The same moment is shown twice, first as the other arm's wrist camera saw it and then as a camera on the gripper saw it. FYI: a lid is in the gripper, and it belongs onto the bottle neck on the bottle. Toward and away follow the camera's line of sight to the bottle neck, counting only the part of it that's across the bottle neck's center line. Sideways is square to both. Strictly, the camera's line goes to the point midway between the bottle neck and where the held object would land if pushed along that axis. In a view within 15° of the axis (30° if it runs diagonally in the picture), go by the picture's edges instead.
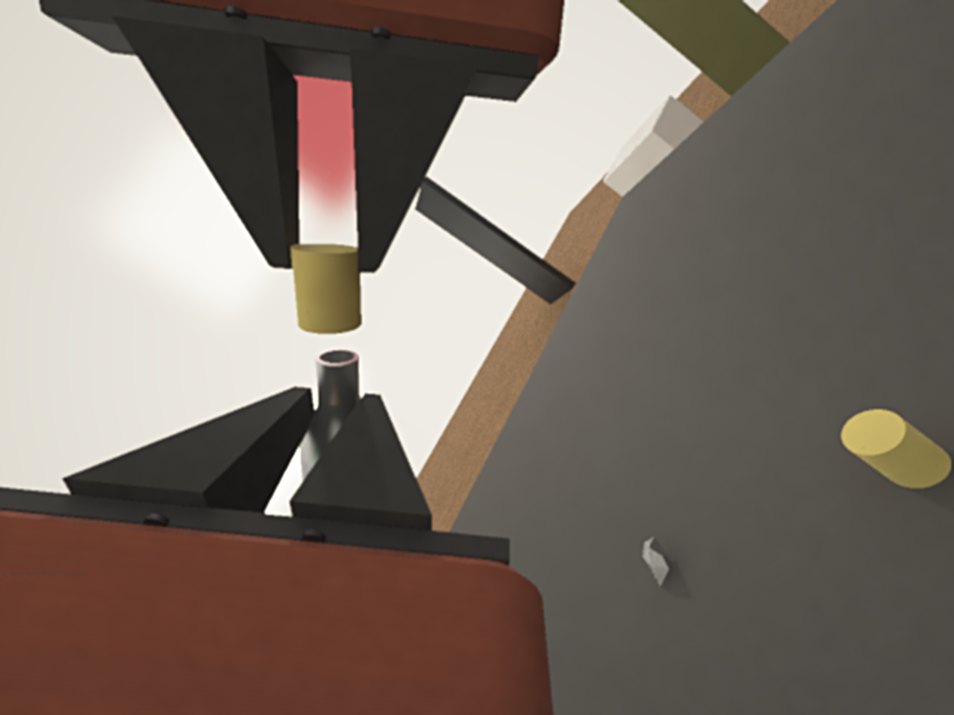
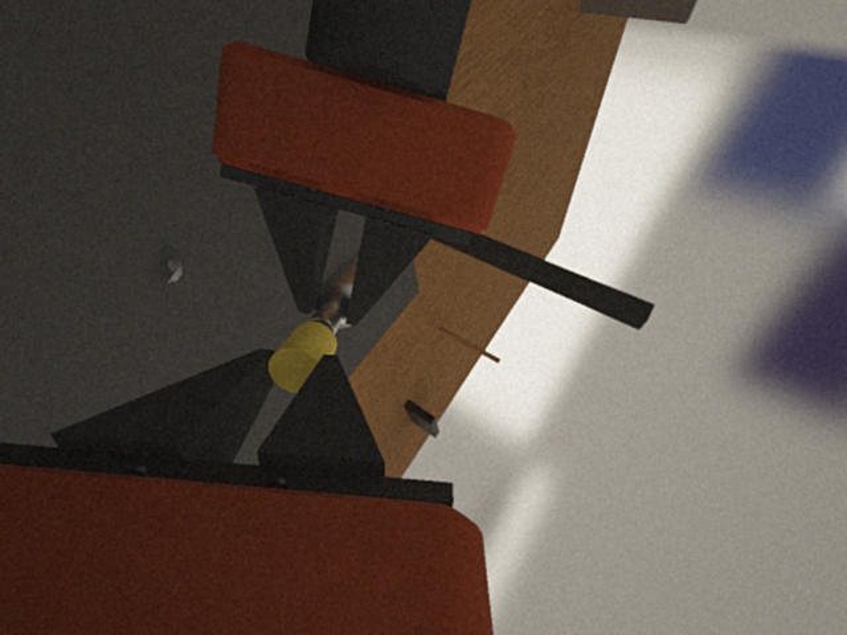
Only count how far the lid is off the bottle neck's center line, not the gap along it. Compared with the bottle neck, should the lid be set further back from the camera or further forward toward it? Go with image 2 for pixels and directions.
Further back
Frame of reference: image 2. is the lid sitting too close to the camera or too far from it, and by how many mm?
too close to the camera, 1 mm
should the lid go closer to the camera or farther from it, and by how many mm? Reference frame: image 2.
farther from the camera, 1 mm
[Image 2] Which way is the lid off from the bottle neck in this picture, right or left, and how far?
Right, 1 mm
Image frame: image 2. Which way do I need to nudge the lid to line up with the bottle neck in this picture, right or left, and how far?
Left, 1 mm
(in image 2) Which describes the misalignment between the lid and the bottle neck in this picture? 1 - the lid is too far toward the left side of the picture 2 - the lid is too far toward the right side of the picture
2
